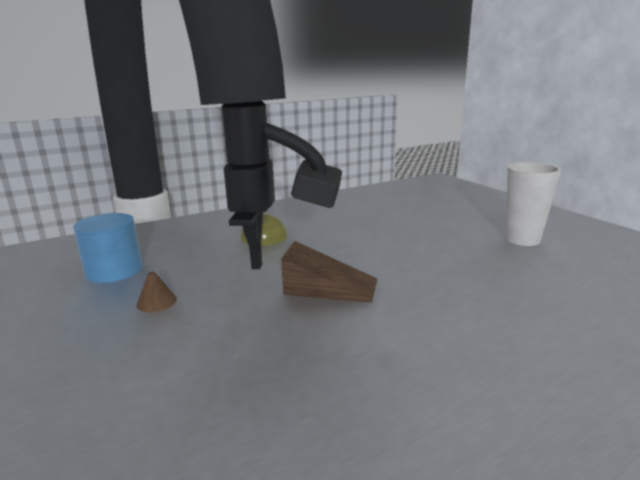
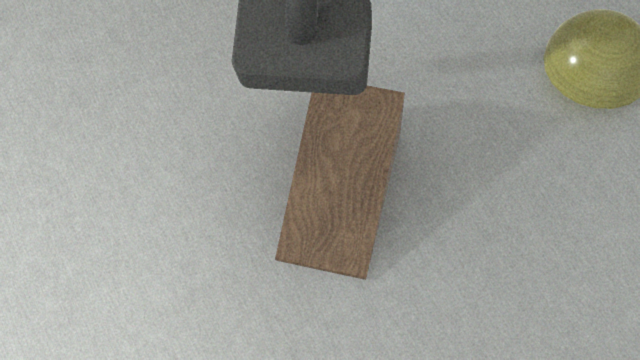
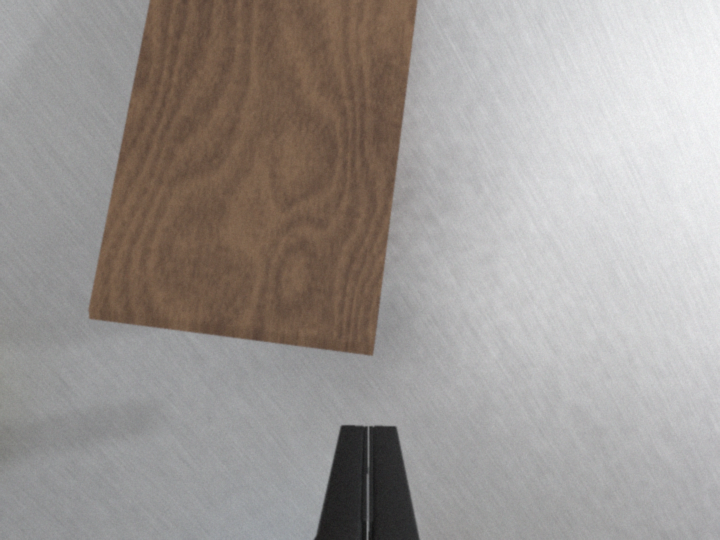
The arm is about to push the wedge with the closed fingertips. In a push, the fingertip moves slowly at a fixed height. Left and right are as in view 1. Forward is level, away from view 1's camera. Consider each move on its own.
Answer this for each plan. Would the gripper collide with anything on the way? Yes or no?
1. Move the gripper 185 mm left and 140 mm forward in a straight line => No
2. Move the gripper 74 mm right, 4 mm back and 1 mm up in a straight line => Yes
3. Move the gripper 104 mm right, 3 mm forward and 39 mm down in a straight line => Yes
